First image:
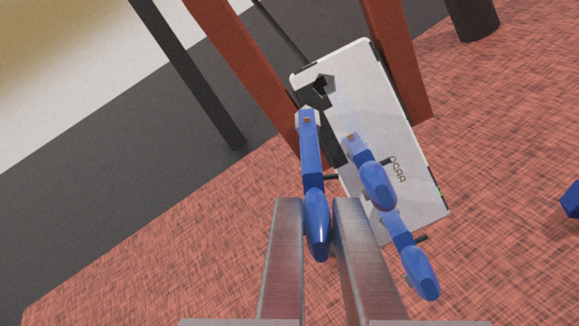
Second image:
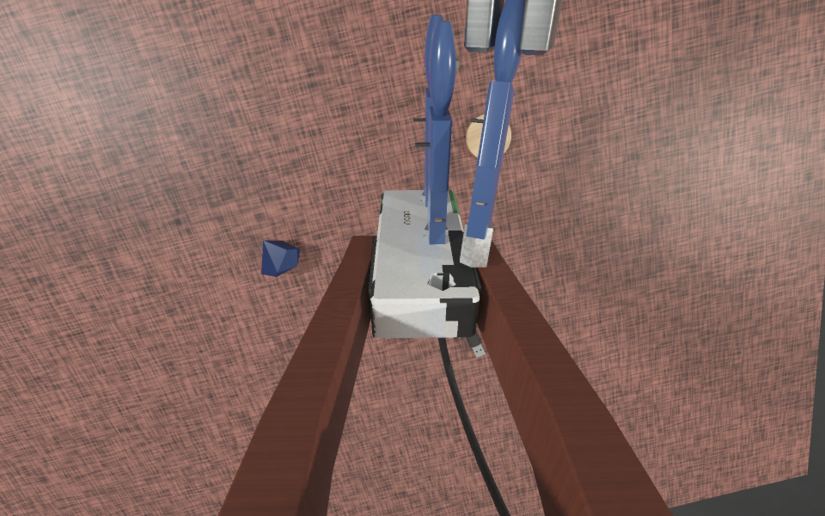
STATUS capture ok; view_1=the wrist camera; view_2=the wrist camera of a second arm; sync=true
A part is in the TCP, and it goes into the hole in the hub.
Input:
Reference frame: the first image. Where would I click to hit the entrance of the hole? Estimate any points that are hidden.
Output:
(324, 85)

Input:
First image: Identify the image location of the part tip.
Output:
(306, 115)

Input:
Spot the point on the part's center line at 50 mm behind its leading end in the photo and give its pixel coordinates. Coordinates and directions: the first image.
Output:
(313, 180)

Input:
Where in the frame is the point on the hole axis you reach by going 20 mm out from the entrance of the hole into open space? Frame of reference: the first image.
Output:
(326, 87)

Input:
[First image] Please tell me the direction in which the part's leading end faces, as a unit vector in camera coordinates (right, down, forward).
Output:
[-0.02, -0.51, 0.86]

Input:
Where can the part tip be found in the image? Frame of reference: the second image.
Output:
(473, 263)

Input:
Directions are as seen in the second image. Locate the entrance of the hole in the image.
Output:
(441, 280)

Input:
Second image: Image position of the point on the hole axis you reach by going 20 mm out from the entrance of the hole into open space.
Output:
(444, 232)

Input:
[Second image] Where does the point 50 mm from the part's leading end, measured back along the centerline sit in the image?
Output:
(497, 120)

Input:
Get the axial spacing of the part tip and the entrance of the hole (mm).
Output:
1.5 mm

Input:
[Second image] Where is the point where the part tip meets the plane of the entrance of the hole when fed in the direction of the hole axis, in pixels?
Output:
(473, 267)

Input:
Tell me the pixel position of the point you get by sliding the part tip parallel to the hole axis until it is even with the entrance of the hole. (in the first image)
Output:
(306, 115)

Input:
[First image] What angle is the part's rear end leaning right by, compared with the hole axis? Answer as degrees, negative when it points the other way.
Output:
2

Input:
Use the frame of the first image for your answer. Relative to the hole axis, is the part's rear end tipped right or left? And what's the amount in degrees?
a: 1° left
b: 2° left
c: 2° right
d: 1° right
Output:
c

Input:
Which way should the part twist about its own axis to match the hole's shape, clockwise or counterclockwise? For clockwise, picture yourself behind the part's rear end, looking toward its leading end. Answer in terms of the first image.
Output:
Counterclockwise

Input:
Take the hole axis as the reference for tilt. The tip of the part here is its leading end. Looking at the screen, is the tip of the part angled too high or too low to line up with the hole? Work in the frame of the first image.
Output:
Too high

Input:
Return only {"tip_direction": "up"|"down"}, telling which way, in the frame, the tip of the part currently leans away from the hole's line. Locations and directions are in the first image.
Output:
{"tip_direction": "up"}

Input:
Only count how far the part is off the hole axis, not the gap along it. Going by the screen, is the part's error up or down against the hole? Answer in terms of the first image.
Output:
The error is down on the screen.

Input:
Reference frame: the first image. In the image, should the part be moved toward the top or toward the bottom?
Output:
Top

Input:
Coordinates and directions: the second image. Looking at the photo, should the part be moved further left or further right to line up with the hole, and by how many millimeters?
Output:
Further left, 10.7 mm

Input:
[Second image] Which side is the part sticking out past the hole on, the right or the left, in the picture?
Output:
right
